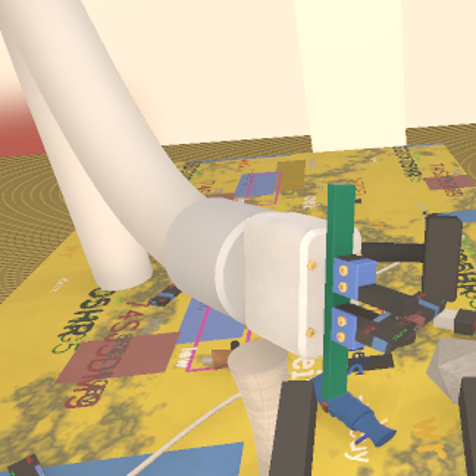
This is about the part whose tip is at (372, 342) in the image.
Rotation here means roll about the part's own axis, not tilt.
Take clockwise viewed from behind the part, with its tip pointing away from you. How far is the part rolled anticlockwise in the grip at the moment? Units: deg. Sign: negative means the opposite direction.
11
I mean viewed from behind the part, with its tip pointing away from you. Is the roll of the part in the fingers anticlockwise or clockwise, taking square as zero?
anticlockwise
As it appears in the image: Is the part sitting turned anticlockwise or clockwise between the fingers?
clockwise
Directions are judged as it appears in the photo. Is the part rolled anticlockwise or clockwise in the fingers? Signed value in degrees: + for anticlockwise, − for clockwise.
-11
